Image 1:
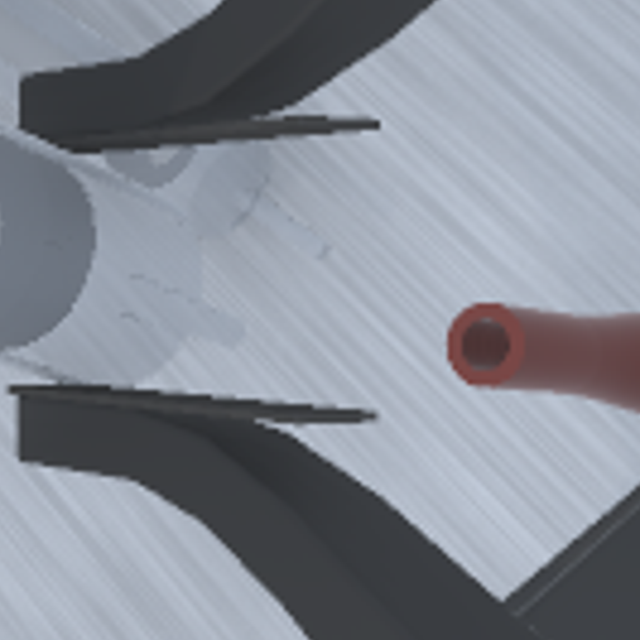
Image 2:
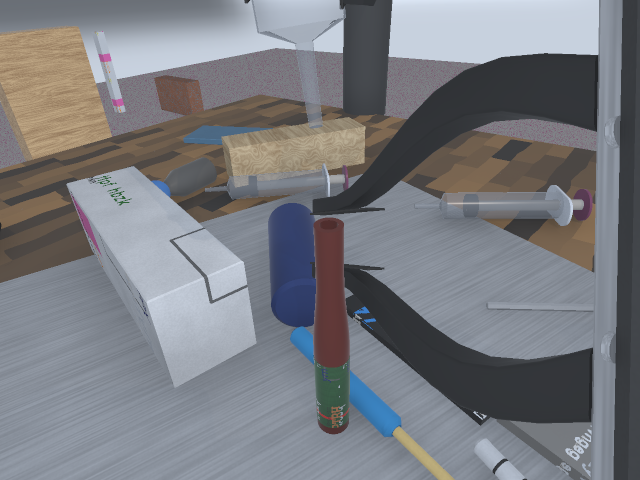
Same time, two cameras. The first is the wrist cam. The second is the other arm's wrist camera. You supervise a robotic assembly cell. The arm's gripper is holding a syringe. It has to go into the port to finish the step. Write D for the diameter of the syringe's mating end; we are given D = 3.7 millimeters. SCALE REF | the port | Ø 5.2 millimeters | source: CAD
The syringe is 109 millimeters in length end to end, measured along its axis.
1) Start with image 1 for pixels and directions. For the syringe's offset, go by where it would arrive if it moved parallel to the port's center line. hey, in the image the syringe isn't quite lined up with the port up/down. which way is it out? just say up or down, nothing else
down
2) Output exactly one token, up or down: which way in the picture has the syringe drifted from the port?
down
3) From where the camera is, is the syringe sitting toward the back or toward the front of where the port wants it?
back
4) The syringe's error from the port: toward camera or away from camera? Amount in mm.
Away from camera, 9.6 mm.
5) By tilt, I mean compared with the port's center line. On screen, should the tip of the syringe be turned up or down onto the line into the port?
up
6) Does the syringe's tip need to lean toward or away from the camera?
It needs to lean toward the camera.
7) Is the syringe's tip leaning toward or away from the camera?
It's leaning away from the camera.
